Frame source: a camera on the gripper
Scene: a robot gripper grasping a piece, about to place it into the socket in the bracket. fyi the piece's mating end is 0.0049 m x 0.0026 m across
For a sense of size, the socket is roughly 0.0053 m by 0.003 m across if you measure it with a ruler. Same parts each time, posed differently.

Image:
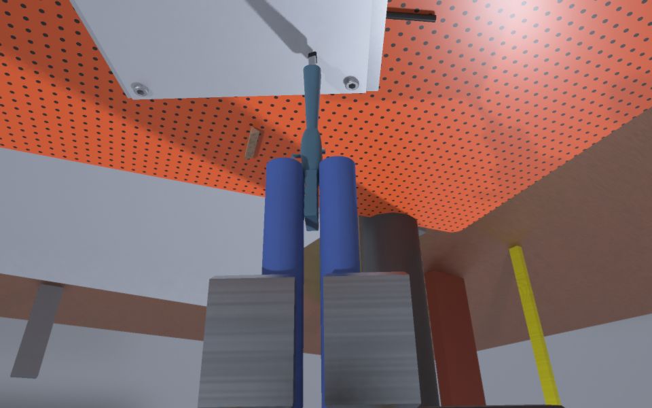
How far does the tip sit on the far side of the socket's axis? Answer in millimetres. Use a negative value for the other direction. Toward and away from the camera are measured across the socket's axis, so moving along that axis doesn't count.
0.0
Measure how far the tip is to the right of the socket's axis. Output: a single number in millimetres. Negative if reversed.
0.0
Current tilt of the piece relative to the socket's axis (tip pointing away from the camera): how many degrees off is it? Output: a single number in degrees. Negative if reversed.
0

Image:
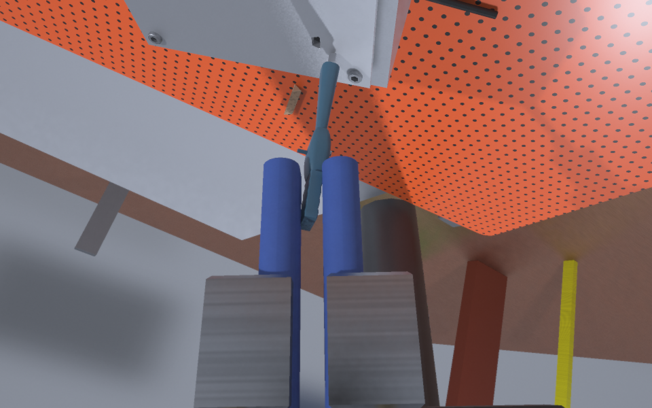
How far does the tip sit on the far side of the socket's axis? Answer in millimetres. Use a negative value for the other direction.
2.5
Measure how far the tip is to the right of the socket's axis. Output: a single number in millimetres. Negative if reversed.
6.8
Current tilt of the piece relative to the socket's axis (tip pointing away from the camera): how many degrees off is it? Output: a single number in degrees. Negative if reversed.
6

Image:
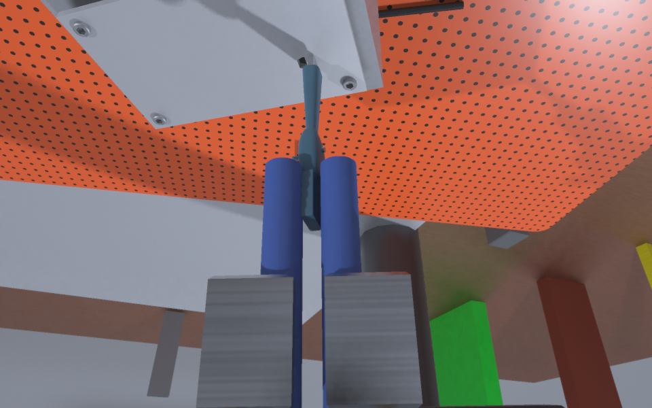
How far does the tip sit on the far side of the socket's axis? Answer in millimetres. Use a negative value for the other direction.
-1.9
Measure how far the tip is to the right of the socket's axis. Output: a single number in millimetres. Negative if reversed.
3.4
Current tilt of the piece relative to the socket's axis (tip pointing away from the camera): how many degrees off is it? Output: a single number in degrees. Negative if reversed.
-2

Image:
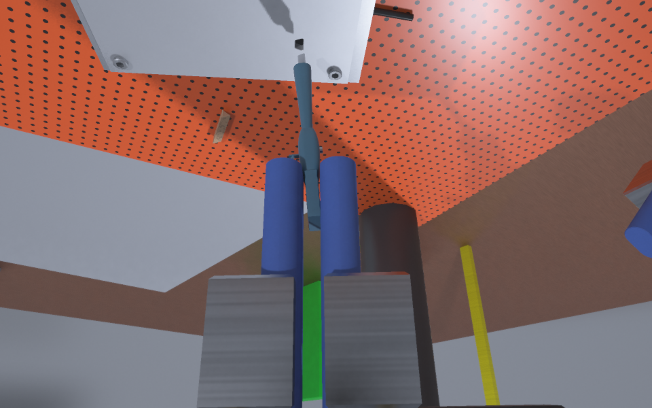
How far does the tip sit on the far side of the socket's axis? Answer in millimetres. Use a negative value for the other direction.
-0.8
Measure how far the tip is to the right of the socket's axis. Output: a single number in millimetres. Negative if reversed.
0.9
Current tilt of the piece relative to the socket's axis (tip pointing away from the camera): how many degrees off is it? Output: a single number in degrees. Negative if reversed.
0

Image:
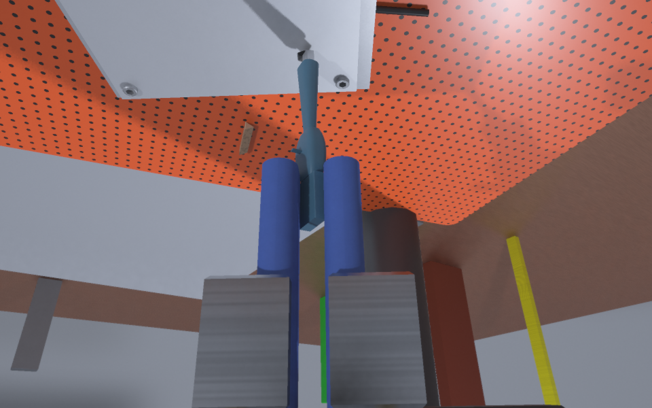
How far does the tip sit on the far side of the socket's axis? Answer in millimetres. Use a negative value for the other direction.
-2.5
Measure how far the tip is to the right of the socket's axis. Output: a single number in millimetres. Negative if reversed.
1.9
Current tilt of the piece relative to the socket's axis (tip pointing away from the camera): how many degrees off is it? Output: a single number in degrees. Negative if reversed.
-3

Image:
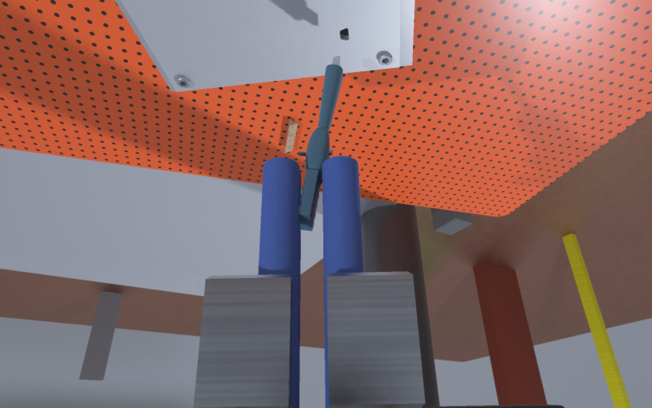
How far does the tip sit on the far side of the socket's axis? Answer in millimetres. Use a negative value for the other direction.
1.6
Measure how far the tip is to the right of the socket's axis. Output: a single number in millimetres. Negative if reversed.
-3.0
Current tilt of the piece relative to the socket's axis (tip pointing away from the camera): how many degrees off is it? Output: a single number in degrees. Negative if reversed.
0

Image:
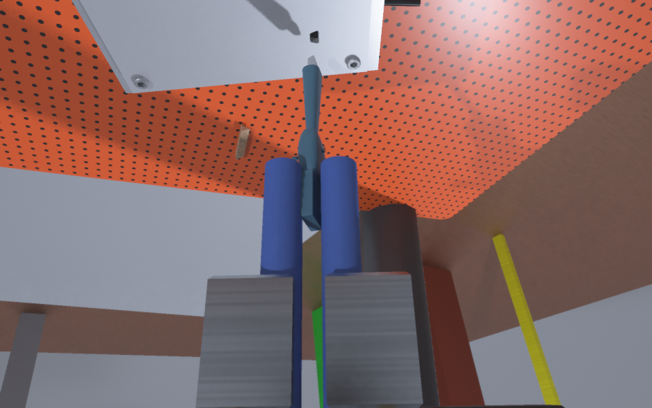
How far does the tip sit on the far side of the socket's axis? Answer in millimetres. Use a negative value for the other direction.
2.9
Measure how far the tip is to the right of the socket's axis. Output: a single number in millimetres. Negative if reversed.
-1.7
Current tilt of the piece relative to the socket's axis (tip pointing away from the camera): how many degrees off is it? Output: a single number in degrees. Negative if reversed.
0

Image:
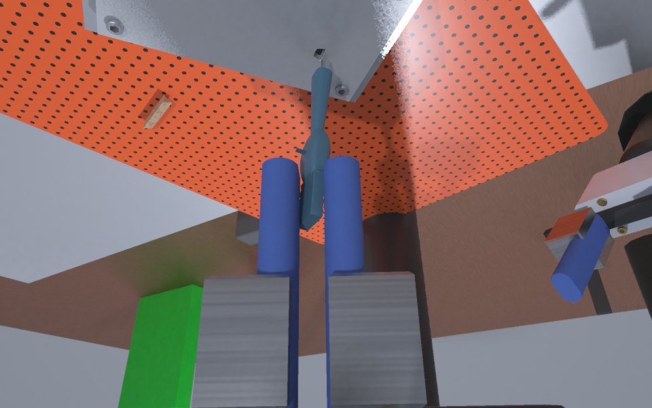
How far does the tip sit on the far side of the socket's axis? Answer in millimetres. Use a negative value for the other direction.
2.7
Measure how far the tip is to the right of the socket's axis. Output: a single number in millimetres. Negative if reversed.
1.4
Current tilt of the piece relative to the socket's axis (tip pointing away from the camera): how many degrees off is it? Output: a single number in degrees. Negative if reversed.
2
